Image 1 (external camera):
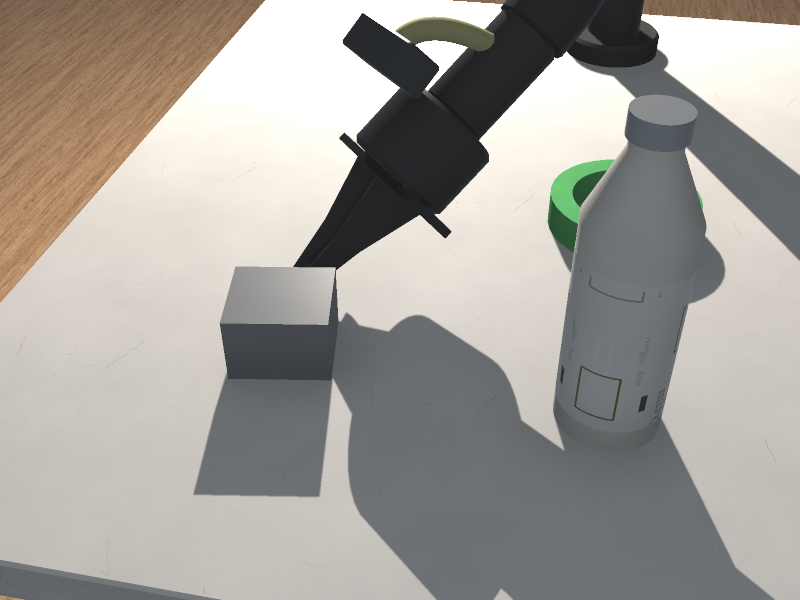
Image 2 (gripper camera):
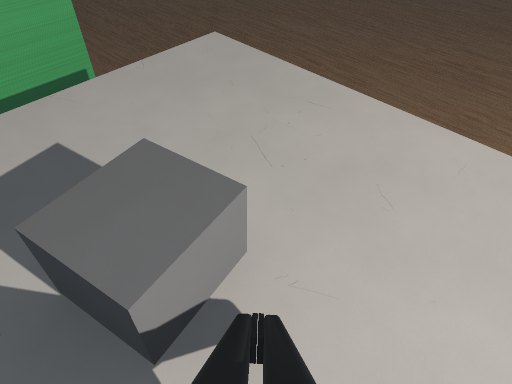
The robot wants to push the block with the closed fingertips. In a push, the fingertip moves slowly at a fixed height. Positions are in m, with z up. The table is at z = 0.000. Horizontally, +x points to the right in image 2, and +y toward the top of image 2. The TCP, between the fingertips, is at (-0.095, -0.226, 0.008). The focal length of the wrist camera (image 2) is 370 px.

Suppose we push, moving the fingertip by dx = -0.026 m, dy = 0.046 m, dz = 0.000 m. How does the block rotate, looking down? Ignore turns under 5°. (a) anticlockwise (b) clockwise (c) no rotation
a
